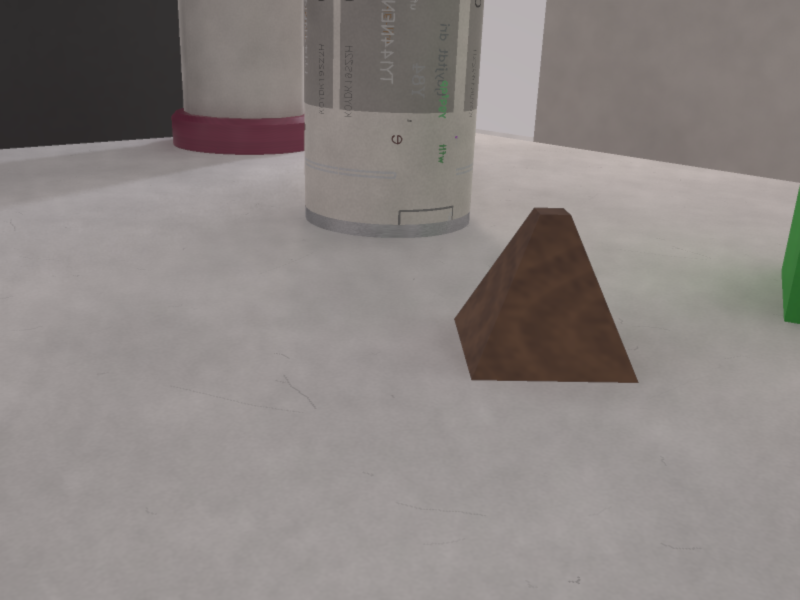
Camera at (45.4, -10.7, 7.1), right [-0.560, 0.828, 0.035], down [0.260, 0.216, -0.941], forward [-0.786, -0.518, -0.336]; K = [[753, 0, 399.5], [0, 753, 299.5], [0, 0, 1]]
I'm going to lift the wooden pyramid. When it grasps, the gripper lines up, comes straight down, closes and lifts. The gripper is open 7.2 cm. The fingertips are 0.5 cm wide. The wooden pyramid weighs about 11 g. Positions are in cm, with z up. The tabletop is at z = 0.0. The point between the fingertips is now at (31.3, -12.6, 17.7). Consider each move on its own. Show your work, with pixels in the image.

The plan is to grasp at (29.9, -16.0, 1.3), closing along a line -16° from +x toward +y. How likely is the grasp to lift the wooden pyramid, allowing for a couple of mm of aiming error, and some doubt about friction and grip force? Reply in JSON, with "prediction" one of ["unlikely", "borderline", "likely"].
Open fingertips: (467, 349) and (668, 283)
Their height above the table: 1.3 cm
Way in: clear.
The fingers overlap it by 1.4 cm from their tips.
They meet a corner or a slope.
That's too steep for friction to hold.
Answer: {"prediction": "unlikely"}

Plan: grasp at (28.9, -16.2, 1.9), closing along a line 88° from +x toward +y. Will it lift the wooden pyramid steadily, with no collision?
Open fingertips: (459, 244) and (756, 308)
Their height above the table: 1.9 cm
Way in: clear.
The fingers overlap it by 1.4 cm from their tips.
They meet a corner or a slope.
That's too steep for friction to hold.
Answer: No.
